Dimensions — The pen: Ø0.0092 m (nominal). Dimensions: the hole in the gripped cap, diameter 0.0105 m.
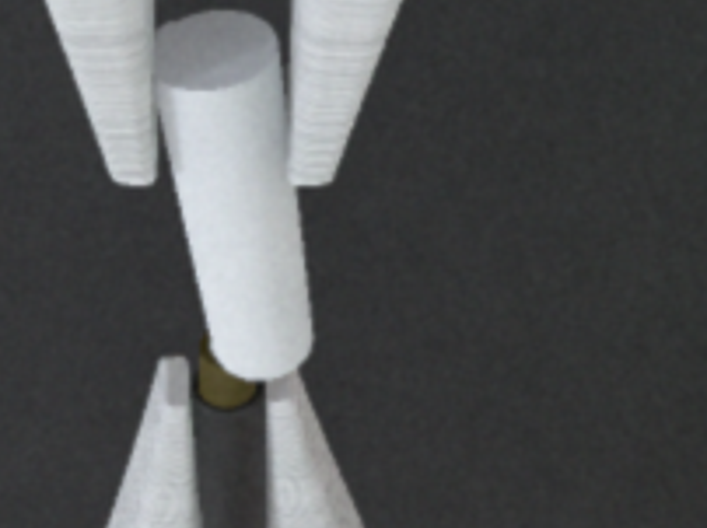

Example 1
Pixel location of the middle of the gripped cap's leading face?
x=263, y=340

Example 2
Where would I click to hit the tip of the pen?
x=224, y=318

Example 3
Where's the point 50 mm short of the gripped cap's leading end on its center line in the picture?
x=213, y=57

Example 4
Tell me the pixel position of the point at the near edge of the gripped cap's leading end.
x=265, y=381

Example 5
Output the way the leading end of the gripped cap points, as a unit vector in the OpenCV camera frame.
[0.12, 0.61, 0.78]

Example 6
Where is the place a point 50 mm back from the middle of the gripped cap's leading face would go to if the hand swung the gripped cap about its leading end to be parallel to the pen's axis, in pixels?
x=260, y=39

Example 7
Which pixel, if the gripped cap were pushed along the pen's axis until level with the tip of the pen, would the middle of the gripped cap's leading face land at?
x=263, y=367

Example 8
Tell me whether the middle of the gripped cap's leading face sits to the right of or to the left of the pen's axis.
right

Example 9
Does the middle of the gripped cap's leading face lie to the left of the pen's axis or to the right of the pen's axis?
right

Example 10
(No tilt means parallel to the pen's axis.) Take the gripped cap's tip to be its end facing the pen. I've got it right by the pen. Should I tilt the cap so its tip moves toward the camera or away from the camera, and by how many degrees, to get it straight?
Tip toward the camera, 3°

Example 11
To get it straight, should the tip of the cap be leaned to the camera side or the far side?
Lean it 3° to the camera side.

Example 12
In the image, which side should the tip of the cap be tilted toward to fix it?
Left

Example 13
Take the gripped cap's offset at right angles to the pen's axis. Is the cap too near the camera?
Yes
